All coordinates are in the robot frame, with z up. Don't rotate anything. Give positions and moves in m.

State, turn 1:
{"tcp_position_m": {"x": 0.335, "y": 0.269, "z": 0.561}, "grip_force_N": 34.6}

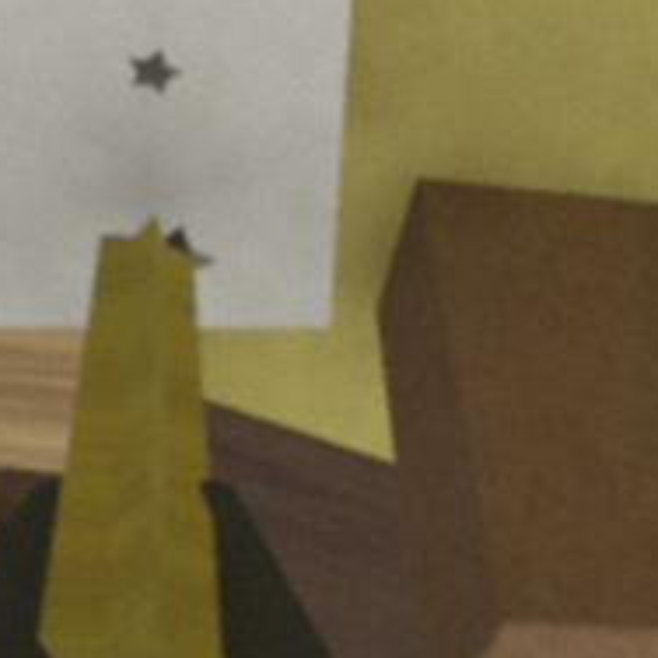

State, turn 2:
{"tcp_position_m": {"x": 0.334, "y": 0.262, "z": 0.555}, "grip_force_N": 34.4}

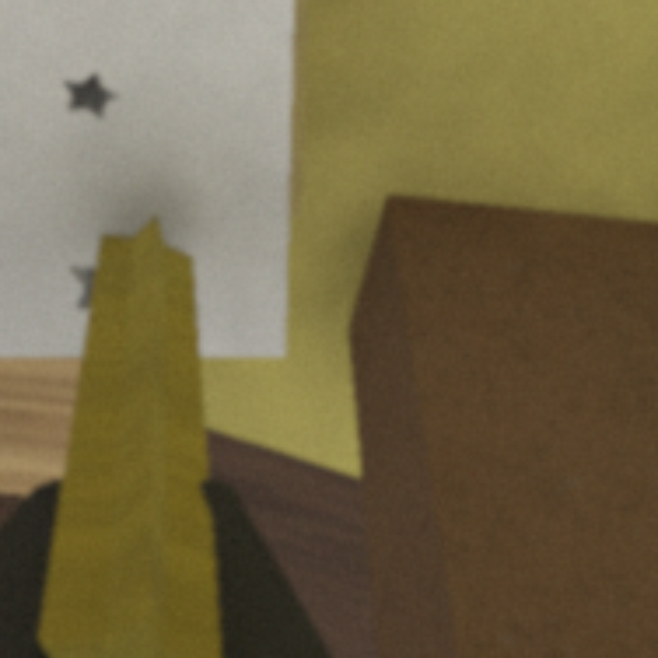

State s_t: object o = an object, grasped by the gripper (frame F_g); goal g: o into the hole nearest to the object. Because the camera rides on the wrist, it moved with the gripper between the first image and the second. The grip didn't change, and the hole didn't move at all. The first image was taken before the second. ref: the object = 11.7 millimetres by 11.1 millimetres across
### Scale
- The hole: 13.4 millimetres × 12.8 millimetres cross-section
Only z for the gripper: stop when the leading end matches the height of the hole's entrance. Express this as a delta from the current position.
{"x": 0.000, "y": 0.000, "z": -0.003}

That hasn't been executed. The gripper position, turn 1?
{"x": 0.335, "y": 0.269, "z": 0.561}
